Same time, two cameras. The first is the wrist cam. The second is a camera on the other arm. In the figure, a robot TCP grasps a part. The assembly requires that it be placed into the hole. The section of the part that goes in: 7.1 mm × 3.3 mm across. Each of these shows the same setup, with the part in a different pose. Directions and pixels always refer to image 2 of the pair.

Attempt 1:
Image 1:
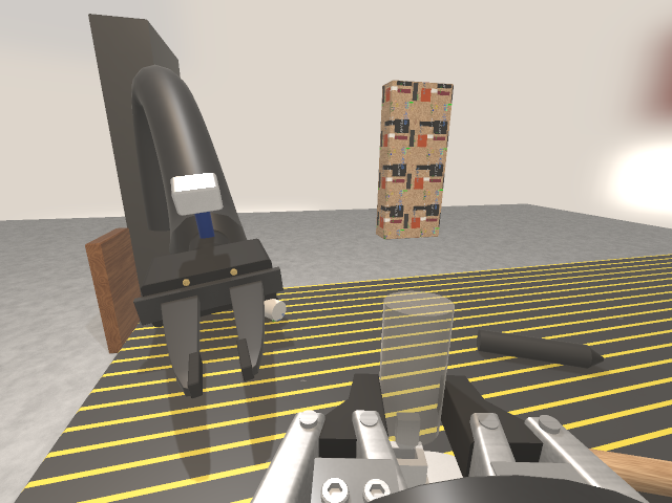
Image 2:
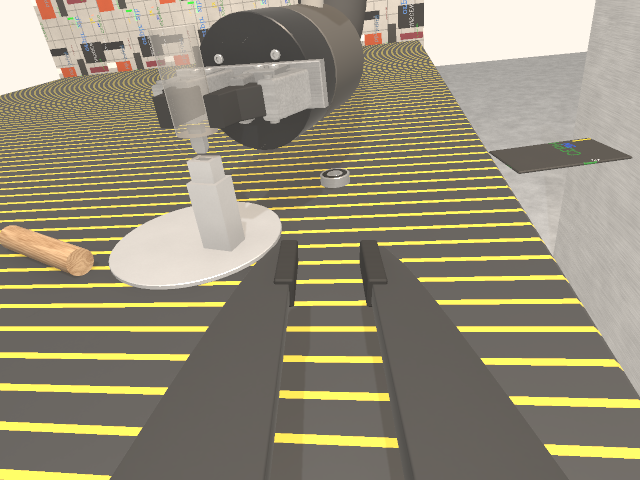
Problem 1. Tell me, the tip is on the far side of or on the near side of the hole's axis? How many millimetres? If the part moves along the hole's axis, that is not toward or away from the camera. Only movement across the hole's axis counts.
0 mm
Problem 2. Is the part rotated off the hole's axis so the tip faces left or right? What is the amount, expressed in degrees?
0°
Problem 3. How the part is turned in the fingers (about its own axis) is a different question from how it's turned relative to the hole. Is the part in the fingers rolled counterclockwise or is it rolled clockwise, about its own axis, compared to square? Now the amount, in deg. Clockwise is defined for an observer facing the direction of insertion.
0°

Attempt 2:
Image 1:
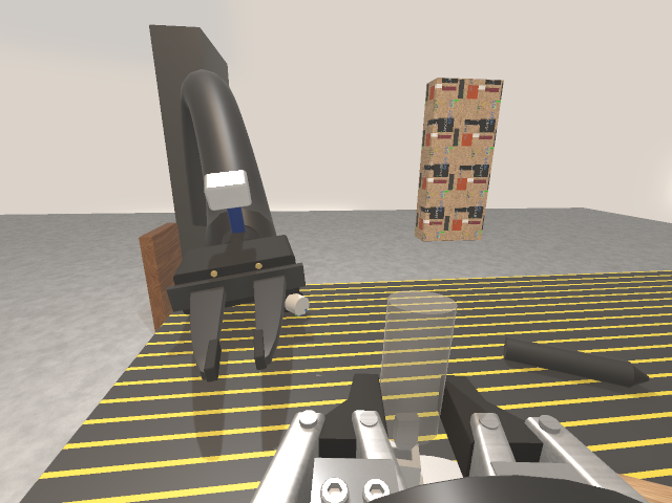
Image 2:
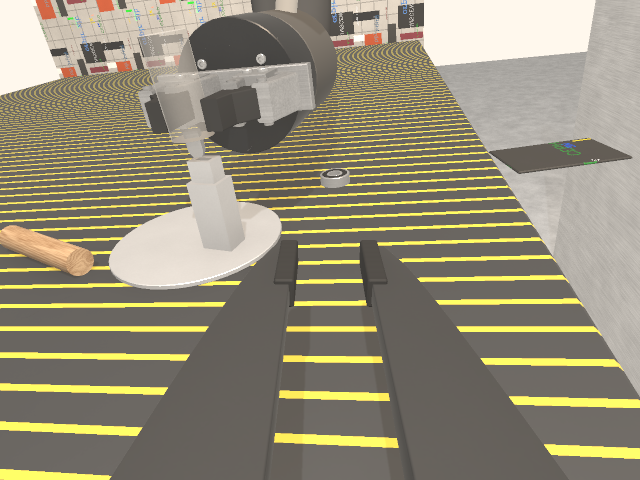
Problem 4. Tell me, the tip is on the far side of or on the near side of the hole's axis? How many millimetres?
0 mm
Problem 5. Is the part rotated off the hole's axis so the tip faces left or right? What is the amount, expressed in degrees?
right, 2°
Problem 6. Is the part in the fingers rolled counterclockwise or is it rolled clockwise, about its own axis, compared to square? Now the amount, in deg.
counterclockwise, 7°

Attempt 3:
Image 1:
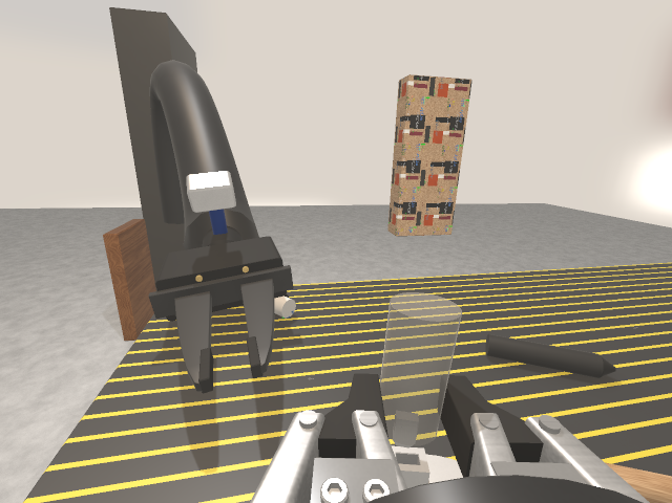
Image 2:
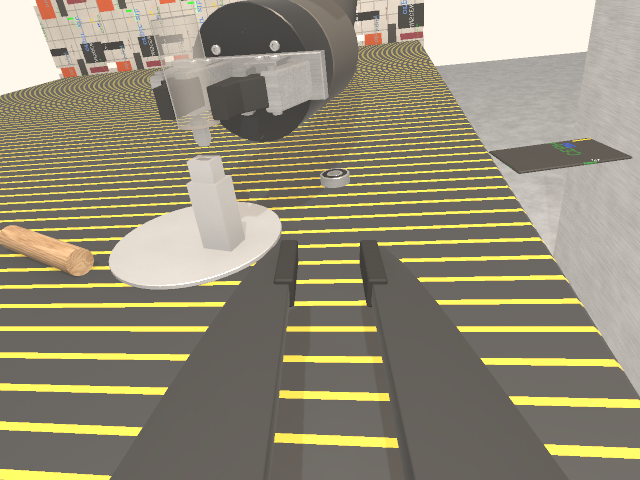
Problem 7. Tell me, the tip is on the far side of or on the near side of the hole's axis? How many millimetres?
near side, 1 mm
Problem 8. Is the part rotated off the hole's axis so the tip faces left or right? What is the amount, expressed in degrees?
0°
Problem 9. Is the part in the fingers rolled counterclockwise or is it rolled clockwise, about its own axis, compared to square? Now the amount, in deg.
clockwise, 7°

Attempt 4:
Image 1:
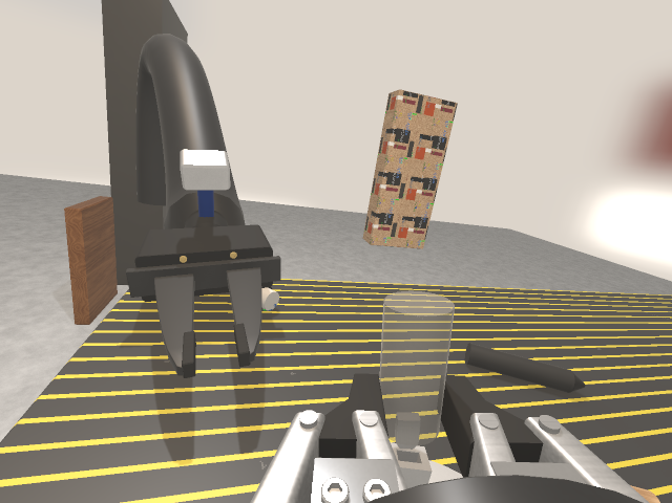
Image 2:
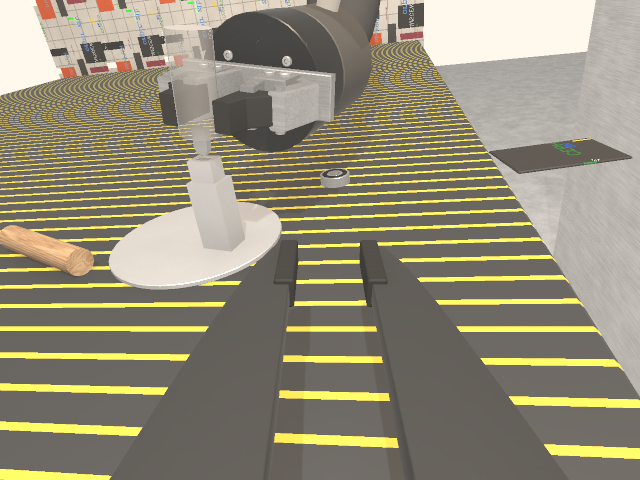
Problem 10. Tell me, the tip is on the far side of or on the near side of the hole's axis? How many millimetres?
near side, 2 mm
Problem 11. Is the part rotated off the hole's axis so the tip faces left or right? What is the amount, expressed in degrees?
left, 6°
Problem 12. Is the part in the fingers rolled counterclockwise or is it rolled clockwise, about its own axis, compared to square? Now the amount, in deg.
0°

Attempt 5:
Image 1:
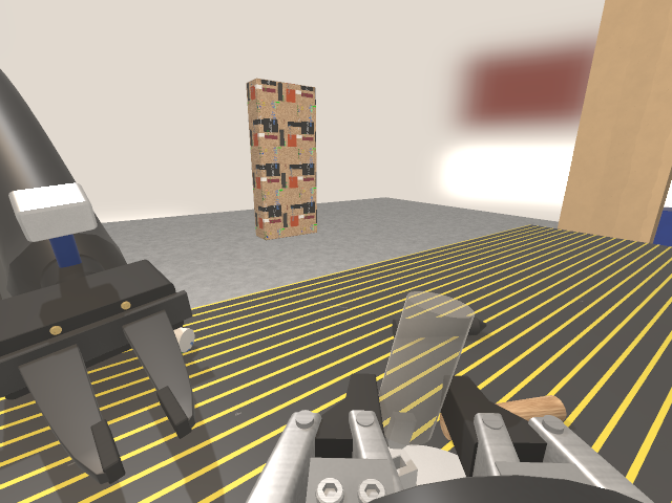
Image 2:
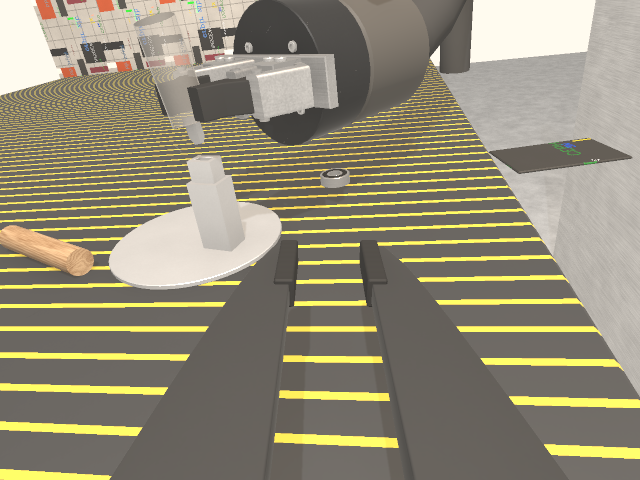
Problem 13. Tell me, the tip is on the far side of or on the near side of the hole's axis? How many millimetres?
0 mm
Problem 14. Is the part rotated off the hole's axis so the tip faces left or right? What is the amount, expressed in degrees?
right, 6°
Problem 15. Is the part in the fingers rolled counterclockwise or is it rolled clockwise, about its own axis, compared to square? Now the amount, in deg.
counterclockwise, 8°

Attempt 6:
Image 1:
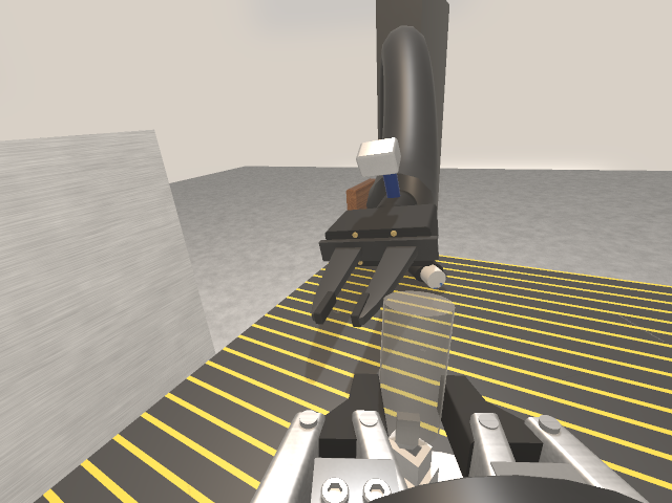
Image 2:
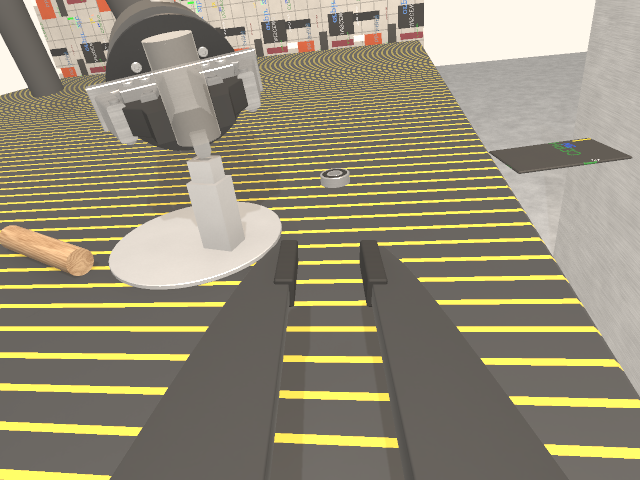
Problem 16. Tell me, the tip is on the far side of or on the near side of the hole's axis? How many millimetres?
far side, 1 mm
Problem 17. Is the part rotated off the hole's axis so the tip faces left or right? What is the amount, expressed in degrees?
right, 4°
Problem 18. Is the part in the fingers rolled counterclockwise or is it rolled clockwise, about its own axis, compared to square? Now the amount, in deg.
clockwise, 7°
